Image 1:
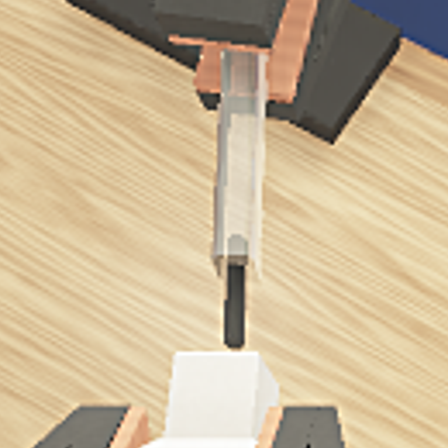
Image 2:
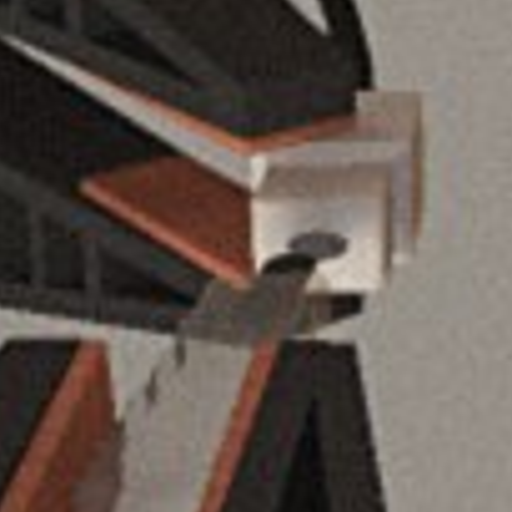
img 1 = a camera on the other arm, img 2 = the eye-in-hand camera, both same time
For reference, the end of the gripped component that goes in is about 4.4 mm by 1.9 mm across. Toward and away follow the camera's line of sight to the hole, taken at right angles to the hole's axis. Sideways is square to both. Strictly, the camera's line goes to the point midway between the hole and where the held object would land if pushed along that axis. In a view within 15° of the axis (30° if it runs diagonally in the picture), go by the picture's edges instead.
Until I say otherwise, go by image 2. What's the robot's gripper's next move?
Tilt the gripped component's tail end 4.4 degrees right, pivoting on its tip. Turn it 4.8 degrees clockwise, as seen from its tail end. Move the gripped component 0.0017 m right and 0.0013 m closer to the camera. Then slide it straight in.
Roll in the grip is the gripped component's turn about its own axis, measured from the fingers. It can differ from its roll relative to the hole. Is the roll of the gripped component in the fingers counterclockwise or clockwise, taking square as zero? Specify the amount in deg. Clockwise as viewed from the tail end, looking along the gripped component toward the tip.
counterclockwise, 4.9 degrees
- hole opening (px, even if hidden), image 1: (229, 367)
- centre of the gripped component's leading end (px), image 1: (233, 344)
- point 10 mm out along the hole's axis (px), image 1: (240, 270)
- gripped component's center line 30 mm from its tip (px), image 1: (244, 64)
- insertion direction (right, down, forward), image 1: [0.00, 0.90, -0.45]
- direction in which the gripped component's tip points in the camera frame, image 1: [0.05, 0.92, -0.39]
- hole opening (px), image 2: (318, 247)
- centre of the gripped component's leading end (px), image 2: (290, 263)
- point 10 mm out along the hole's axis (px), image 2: (301, 301)
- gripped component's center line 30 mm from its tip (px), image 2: (188, 437)
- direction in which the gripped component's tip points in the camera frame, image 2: [0.02, -0.20, 0.98]
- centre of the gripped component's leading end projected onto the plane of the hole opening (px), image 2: (293, 255)
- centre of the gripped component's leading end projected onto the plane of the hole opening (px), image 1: (231, 360)
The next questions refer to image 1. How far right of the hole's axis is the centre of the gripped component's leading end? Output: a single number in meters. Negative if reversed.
0.0002
